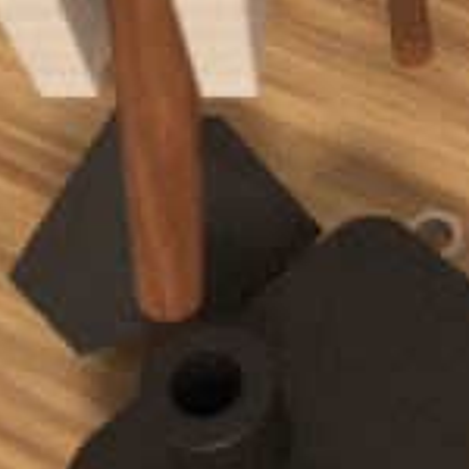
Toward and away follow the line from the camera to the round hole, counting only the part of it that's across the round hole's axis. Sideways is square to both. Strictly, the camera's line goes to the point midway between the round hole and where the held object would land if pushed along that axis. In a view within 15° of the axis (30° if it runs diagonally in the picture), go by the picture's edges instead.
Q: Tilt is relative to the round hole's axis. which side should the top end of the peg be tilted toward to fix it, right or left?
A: left
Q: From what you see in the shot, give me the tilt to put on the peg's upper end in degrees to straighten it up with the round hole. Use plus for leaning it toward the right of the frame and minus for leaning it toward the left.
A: -9.3°
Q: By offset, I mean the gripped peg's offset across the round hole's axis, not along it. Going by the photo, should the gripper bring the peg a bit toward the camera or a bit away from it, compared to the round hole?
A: A bit toward the camera, 6 mm.
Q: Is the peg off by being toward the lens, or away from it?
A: Away from the lens, 6 mm.
